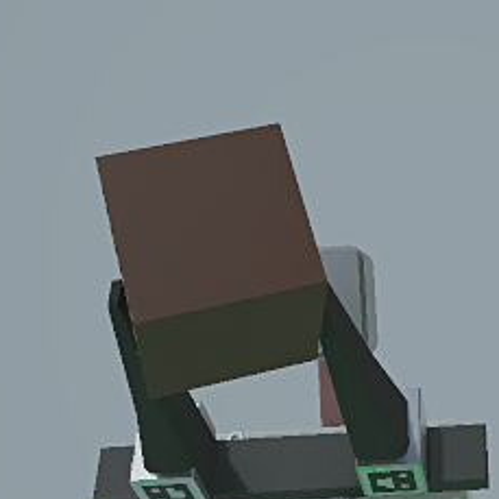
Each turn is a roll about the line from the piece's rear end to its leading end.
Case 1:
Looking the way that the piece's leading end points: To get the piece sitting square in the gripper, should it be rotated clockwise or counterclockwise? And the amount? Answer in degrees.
15.5° counterclockwise
